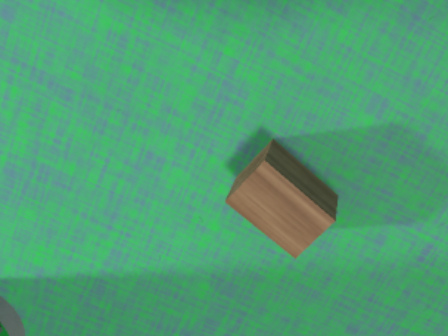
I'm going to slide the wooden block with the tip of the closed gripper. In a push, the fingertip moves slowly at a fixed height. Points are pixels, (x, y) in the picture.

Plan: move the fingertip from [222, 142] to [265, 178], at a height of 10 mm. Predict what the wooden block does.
It slides along with almost no turn.
